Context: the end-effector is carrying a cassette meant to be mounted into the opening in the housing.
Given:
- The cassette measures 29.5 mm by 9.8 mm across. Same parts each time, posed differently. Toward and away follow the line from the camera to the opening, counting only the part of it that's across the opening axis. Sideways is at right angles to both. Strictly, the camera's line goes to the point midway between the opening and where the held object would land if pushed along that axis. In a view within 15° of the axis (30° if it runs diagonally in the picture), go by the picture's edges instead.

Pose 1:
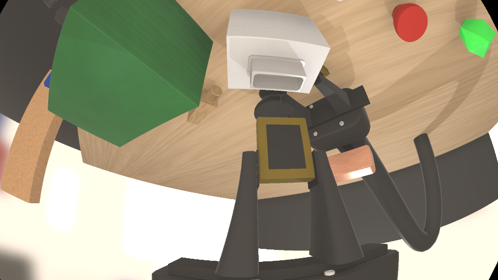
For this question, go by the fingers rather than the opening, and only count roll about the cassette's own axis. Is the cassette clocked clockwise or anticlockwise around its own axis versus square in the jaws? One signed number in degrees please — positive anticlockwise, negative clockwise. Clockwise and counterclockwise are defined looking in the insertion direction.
0
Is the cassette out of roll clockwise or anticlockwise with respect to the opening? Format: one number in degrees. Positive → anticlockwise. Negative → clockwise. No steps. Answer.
3
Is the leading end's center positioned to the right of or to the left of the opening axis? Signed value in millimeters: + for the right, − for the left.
-2.1
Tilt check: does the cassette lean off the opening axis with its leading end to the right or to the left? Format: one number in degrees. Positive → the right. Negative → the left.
0
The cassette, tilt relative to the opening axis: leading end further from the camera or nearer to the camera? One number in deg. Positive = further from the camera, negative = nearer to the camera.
0
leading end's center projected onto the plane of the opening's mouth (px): (276, 90)
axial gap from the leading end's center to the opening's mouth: 25.5 mm

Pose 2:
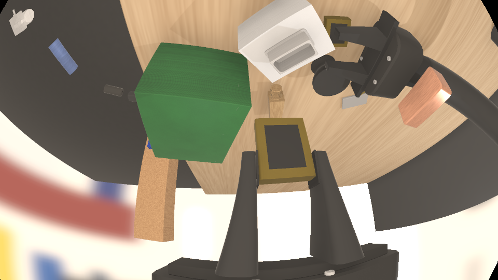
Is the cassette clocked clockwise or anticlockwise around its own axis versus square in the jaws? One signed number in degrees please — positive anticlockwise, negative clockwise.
0
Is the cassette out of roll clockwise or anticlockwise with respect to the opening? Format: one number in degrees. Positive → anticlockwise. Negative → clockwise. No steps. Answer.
-41
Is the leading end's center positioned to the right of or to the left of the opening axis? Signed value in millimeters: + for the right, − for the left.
-22.5
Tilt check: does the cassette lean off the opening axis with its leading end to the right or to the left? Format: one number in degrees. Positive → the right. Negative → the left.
0
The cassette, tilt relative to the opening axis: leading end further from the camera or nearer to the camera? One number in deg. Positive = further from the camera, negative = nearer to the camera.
0
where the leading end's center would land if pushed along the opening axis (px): (268, 71)
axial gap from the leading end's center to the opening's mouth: 49.2 mm

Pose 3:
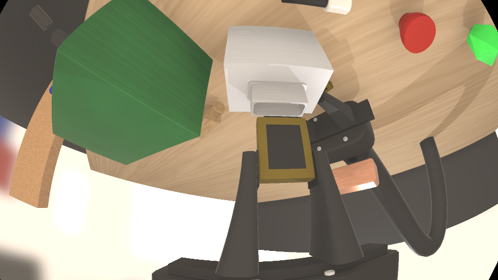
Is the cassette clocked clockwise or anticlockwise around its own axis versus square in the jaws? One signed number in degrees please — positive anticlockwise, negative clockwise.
0
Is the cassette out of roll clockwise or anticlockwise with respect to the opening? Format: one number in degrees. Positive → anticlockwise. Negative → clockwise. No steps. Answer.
0
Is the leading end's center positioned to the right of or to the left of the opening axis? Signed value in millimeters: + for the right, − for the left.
0.0
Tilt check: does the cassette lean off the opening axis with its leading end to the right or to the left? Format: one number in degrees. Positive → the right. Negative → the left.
0
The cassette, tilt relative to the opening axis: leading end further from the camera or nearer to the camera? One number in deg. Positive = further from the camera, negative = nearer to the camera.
0
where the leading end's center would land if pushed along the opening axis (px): (279, 109)
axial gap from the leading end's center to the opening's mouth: 9.4 mm

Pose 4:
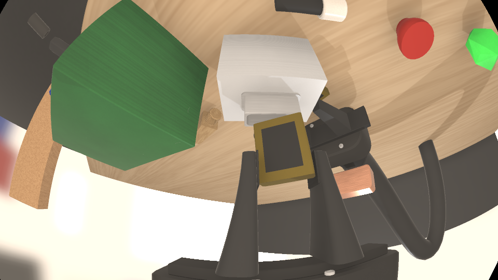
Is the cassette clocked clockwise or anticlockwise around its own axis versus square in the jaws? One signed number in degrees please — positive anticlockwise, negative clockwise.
24
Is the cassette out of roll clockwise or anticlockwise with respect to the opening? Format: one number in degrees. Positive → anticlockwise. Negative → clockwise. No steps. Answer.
24
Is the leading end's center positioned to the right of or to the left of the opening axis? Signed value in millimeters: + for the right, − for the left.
3.6
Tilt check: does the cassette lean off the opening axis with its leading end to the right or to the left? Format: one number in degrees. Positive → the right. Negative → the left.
-3
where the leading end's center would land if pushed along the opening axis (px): (277, 116)
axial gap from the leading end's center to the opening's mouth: 4.3 mm

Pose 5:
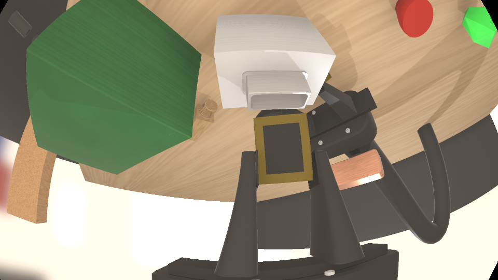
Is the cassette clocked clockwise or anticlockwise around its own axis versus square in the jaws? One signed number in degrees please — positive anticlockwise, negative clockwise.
11
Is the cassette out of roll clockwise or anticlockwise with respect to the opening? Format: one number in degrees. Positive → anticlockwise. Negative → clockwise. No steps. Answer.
12
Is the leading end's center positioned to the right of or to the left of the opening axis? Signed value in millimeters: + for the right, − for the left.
-1.7
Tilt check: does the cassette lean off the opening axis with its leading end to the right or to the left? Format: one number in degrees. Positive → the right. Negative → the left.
6
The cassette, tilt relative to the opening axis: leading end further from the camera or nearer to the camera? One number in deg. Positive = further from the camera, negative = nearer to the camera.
-17
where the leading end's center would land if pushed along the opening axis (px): (277, 107)
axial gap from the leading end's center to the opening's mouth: 7.1 mm
